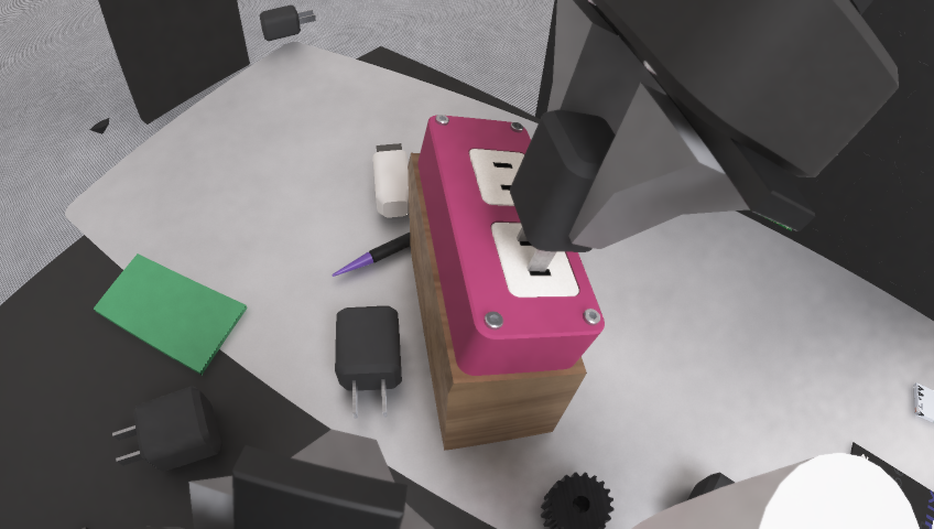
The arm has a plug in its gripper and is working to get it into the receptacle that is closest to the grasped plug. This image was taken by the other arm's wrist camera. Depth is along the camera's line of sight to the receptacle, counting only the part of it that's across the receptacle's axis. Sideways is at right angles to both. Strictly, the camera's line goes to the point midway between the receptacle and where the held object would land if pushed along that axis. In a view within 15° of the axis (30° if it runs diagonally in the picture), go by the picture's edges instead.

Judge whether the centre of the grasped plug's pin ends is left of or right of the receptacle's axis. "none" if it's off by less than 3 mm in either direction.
none
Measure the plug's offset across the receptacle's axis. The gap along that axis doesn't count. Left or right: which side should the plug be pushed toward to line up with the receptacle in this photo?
right
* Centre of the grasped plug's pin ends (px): (530, 255)
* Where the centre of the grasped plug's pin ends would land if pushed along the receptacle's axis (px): (530, 255)
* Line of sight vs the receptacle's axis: 46°
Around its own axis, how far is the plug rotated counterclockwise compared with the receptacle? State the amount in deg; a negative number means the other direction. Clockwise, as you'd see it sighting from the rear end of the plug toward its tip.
1
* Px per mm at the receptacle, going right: 3.0
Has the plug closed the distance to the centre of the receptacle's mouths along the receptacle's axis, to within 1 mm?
Yes
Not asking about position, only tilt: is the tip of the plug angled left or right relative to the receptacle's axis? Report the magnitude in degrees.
Left, 1°
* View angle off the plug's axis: 47°
